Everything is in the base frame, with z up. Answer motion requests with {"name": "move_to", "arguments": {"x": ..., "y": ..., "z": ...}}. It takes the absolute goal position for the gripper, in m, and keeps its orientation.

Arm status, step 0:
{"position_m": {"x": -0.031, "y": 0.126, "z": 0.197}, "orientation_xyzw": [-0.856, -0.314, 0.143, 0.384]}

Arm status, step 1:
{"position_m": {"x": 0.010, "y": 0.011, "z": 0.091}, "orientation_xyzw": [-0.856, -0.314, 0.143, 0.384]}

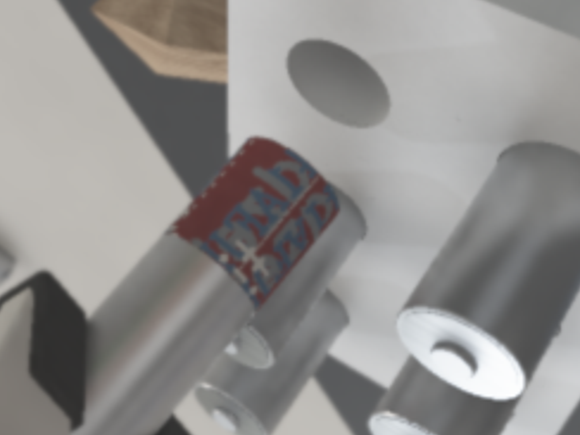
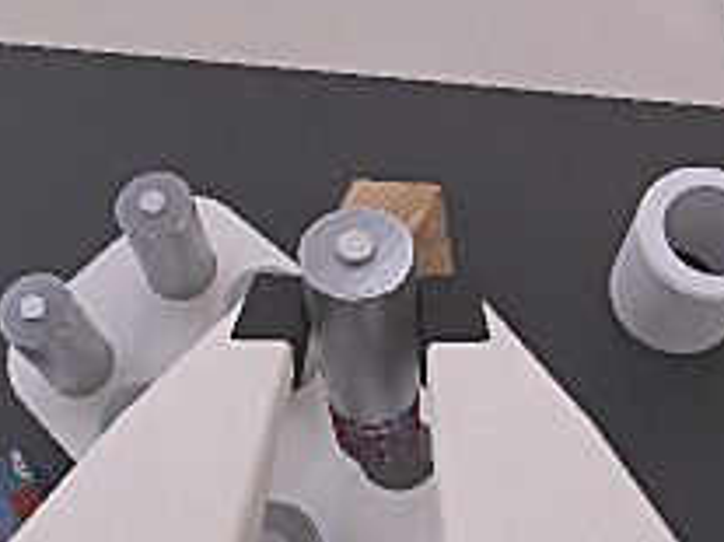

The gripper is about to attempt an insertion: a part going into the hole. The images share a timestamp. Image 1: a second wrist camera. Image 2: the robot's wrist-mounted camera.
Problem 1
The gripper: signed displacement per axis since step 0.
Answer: {"x": 0.041, "y": -0.115, "z": -0.106}
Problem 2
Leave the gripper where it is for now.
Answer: {"name": "move_to", "arguments": {"x": 0.010, "y": 0.011, "z": 0.091}}
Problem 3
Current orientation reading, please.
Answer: [-0.856, -0.314, 0.143, 0.384]
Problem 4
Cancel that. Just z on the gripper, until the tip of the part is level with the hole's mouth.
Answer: {"name": "move_to", "arguments": {"x": 0.010, "y": 0.011, "z": 0.078}}
